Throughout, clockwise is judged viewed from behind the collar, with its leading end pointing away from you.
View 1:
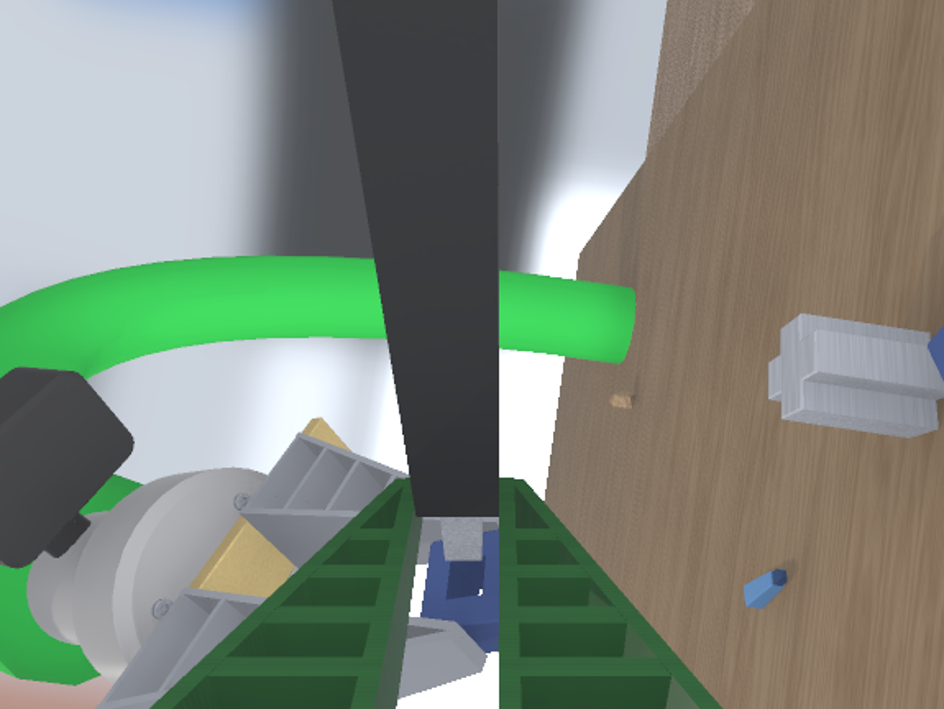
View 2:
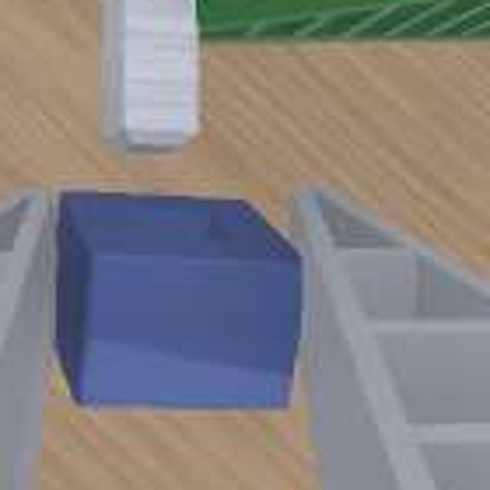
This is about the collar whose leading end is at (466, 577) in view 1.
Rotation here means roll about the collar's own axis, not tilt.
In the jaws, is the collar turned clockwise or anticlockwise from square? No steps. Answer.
clockwise
